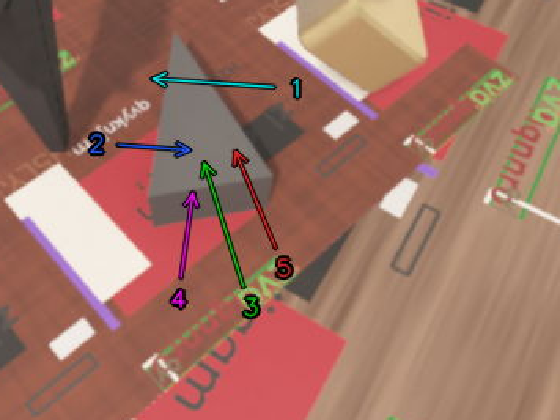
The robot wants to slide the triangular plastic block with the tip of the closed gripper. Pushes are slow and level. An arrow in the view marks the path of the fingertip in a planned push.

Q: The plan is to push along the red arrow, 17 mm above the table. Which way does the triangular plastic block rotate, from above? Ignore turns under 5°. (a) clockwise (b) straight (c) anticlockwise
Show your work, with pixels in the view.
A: The push goes from (275, 247) to (235, 151).
In the view, it goes mostly up.
The center of mass is at (197, 146).
The push's line passes right of the center of mass.
Pushing up, right of the center of mass, turns it counterclockwise.
Answer: c
